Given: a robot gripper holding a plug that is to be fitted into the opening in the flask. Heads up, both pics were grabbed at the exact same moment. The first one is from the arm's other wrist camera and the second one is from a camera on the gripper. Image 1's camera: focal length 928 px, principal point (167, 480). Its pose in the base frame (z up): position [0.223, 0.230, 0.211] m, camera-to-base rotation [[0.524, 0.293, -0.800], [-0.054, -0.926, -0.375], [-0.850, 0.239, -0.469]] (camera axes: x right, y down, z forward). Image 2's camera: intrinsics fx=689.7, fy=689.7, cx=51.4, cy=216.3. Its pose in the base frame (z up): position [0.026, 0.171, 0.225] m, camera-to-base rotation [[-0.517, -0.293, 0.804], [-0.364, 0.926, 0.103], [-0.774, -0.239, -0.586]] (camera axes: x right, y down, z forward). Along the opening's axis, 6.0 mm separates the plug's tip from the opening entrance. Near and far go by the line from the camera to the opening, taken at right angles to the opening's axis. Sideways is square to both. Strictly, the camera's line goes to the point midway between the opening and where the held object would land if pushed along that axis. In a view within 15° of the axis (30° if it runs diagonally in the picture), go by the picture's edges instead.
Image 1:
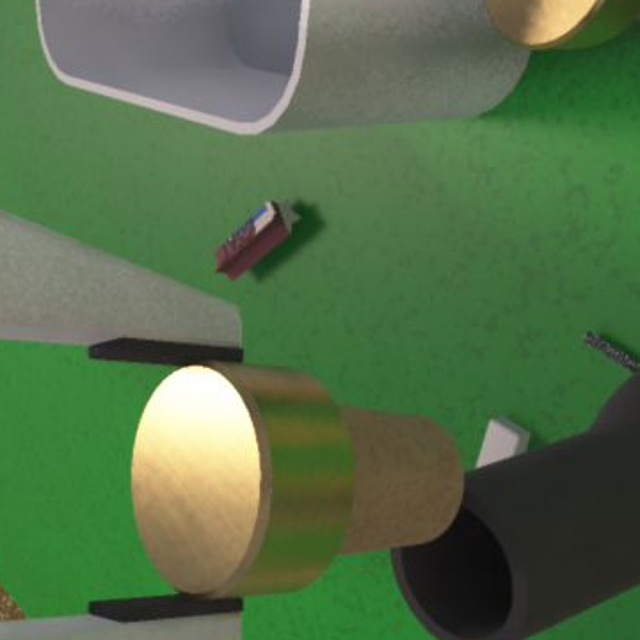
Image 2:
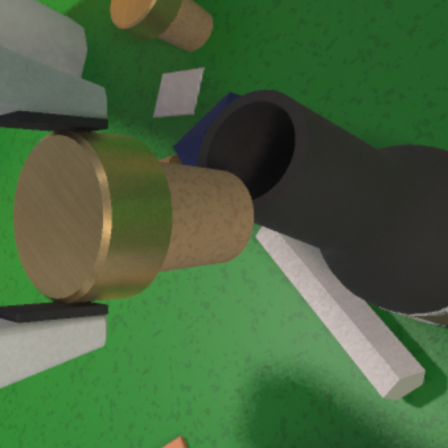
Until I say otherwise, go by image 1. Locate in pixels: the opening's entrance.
(453, 570)
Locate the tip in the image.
(411, 480)
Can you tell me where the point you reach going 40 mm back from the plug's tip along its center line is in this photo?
(203, 480)
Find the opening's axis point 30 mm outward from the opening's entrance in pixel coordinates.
(309, 628)
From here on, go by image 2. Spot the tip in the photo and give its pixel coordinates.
(217, 216)
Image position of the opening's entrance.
(248, 151)
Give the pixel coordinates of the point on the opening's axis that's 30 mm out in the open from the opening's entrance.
(156, 106)
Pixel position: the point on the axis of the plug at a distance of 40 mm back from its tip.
(64, 216)
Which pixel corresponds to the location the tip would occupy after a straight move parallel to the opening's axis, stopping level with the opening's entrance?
(234, 223)
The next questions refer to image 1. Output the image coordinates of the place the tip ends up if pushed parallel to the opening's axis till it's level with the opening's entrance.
(439, 471)
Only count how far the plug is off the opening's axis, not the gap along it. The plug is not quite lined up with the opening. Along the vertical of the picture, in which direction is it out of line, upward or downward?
Upward
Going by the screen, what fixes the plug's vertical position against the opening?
Bring it lower
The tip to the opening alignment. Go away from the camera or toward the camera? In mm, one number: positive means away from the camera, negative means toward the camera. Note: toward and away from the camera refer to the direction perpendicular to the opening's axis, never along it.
5.6
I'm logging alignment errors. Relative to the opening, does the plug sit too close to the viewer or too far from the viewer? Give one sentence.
It sits too close to the viewer.
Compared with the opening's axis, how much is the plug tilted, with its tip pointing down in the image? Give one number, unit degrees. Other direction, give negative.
12
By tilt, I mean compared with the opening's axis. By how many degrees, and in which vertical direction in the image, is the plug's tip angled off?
12° down
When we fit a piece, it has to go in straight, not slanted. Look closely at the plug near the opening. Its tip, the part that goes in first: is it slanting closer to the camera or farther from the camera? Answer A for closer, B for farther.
B
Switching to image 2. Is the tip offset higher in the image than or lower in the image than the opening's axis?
Lower
